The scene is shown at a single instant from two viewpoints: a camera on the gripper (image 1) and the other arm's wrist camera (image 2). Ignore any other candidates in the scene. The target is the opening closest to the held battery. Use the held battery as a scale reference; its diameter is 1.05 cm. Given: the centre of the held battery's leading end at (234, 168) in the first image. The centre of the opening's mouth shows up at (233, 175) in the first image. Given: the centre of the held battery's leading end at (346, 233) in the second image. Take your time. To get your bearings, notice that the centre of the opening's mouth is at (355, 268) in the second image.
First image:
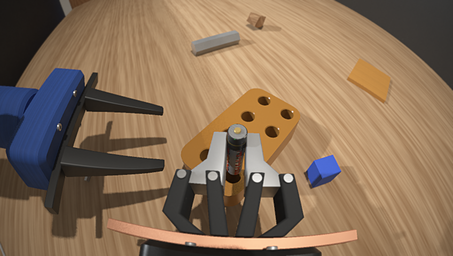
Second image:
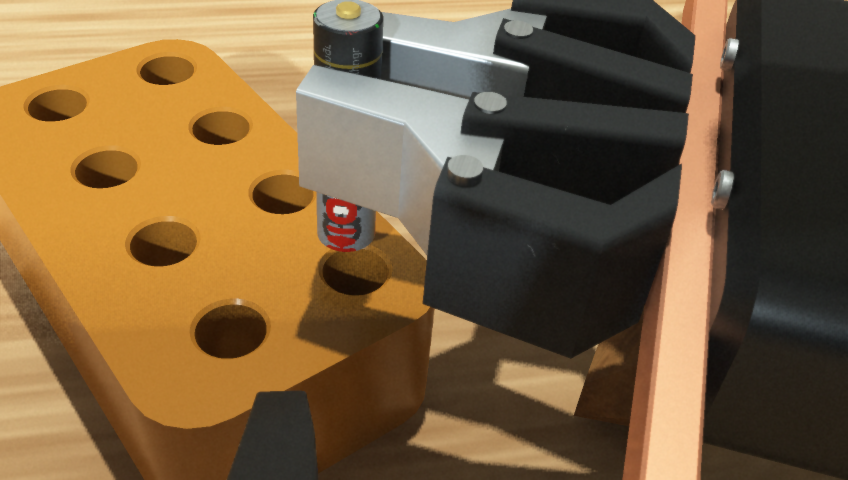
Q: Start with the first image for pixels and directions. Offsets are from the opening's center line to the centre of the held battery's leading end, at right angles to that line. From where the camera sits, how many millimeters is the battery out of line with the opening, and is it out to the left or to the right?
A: 0.8 mm, to the right
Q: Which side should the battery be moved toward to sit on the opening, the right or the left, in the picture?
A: left
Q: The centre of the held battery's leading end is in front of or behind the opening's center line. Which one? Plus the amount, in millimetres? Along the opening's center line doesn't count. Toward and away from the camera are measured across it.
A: Behind, 2.1 mm
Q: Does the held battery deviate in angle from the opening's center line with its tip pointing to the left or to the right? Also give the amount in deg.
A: Left, 1°
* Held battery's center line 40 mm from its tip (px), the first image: (237, 135)
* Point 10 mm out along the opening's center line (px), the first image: (233, 169)
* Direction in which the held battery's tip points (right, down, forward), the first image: [0.00, 0.61, 0.80]
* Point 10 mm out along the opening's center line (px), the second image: (356, 229)
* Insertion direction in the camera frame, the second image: [-0.07, 0.72, 0.69]
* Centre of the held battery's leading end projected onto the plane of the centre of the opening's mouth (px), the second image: (345, 263)
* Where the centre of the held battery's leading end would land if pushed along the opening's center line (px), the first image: (234, 172)
